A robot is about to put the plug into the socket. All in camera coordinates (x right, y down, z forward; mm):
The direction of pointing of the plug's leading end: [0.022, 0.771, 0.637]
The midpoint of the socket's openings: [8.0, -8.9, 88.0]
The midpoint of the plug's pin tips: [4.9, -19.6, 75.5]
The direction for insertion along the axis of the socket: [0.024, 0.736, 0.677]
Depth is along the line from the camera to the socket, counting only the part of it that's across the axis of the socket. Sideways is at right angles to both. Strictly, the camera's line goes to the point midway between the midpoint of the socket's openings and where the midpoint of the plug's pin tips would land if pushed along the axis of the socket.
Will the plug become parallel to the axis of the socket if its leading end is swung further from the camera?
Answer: Yes

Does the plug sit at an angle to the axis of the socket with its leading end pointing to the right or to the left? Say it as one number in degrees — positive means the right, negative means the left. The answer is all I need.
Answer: 0

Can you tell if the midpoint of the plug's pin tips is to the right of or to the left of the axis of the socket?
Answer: Left
